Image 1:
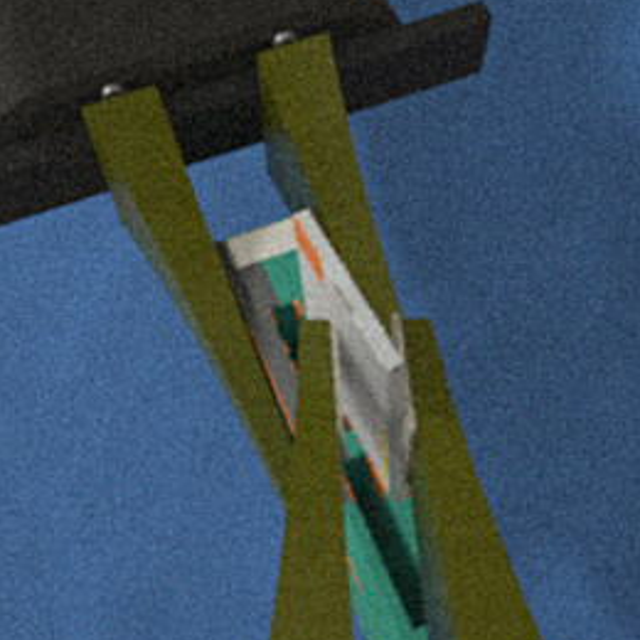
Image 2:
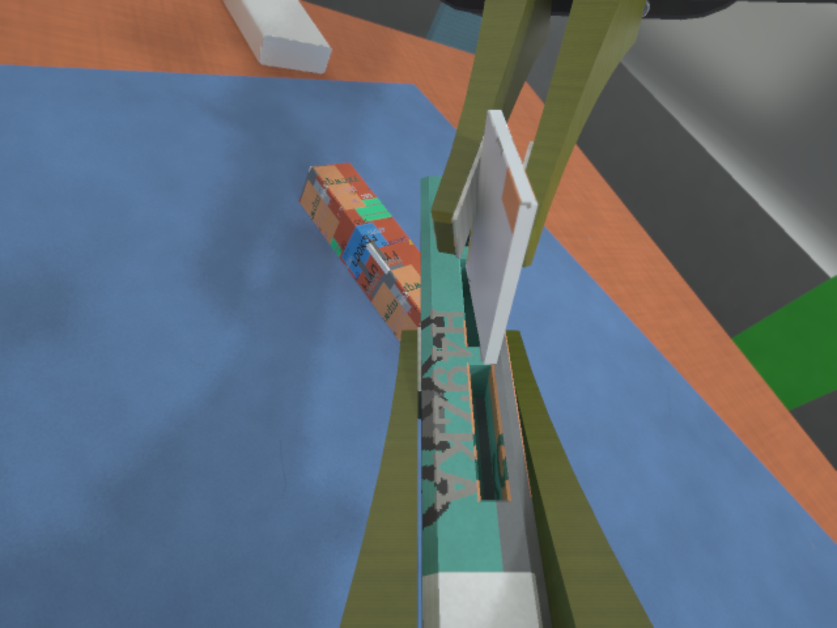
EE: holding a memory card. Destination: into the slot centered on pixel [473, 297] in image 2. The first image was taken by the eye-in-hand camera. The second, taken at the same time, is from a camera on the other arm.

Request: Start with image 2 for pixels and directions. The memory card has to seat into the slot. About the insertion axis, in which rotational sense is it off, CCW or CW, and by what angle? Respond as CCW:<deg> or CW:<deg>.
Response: CCW:4

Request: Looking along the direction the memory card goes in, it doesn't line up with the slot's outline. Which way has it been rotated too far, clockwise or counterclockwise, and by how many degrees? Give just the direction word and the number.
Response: counterclockwise 4

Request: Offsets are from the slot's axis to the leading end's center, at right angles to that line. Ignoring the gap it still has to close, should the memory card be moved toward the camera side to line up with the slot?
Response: No

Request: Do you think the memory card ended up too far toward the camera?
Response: Yes

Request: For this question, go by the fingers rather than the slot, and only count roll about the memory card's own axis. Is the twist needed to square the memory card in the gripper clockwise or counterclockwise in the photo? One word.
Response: clockwise

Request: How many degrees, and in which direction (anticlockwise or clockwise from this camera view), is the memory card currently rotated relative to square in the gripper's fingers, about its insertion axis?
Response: 23°, anticlockwise

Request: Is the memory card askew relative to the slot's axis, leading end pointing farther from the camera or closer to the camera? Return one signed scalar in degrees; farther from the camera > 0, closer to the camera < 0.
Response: -1
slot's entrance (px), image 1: (388, 535)
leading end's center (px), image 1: (355, 417)
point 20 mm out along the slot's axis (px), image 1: (391, 474)
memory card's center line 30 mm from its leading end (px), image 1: (345, 294)
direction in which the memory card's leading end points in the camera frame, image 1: [0.12, 0.55, 0.83]
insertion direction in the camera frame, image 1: [0.09, 0.57, 0.82]
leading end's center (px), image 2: (479, 311)
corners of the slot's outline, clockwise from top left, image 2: (460, 257), (478, 257), (489, 345), (467, 345)
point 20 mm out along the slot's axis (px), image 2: (482, 224)
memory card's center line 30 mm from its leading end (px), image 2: (507, 163)
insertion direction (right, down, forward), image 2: [0.00, 0.66, 0.75]
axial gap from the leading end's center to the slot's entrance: 11 mm
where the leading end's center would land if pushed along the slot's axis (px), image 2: (474, 347)
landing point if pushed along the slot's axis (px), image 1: (356, 452)
